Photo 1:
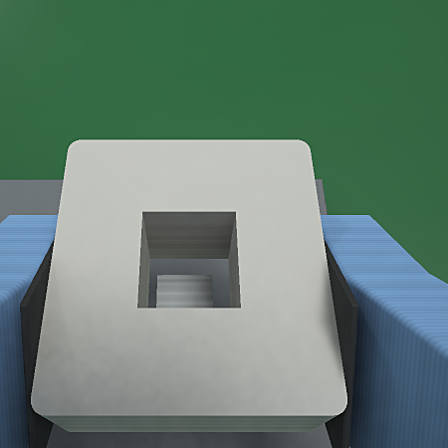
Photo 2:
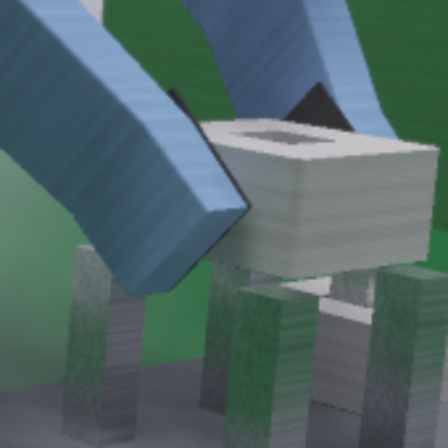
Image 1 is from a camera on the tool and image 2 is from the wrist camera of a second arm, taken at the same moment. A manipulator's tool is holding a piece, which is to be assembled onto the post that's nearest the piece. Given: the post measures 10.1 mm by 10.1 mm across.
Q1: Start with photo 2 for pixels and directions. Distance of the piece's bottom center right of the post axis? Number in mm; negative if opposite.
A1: -1.6
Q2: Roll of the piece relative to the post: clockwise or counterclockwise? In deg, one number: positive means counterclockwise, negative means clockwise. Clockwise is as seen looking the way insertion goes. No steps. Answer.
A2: 0
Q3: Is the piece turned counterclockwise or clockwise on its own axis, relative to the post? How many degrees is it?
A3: 0°
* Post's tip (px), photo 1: [184, 303]
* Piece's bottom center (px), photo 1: [189, 298]
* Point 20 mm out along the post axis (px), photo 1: [183, 264]
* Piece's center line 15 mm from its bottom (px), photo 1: [189, 268]
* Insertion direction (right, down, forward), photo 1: [0.00, 0.60, 0.80]
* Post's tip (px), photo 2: [278, 292]
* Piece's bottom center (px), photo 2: [273, 249]
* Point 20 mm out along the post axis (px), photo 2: [289, 178]
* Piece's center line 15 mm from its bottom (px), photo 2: [281, 163]
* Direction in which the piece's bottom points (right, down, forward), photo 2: [-0.06, 0.98, 0.17]
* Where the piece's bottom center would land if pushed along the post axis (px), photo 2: [269, 290]
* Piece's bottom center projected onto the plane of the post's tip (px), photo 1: [189, 311]
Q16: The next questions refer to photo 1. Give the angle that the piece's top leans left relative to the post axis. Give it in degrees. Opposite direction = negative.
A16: 0
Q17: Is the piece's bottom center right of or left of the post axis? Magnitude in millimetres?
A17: Right, 0.8 mm
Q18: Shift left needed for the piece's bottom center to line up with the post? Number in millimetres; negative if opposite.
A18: 0.8
